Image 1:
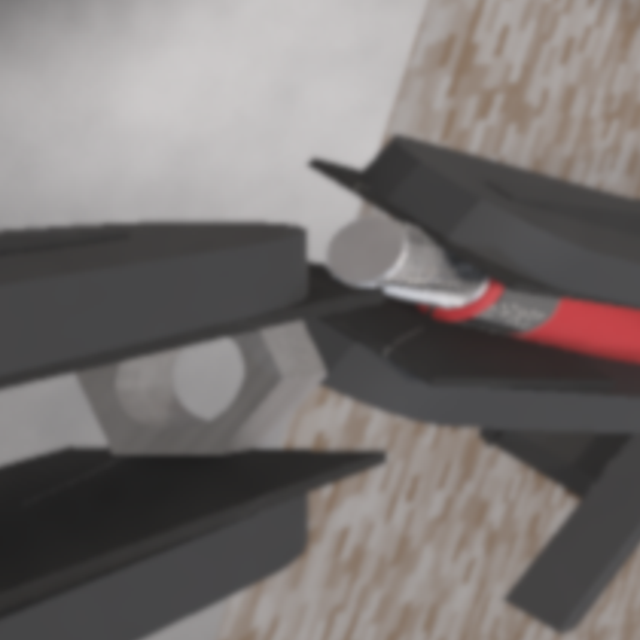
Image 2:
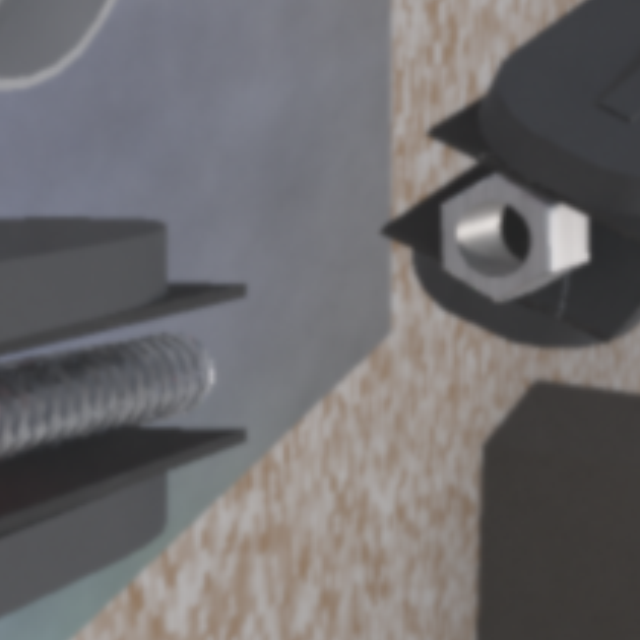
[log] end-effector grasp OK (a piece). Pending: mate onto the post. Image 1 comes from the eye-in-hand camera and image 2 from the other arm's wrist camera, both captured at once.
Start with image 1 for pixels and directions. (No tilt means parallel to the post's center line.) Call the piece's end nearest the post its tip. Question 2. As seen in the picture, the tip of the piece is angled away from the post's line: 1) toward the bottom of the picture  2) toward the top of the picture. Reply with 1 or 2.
2
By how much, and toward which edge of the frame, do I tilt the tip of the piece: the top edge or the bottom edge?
8° toward the bottom edge
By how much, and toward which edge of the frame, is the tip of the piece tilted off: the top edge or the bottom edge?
8° toward the top edge
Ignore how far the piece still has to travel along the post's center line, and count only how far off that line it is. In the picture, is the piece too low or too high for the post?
It's too low in the picture.
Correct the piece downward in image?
No
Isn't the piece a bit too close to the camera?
Yes
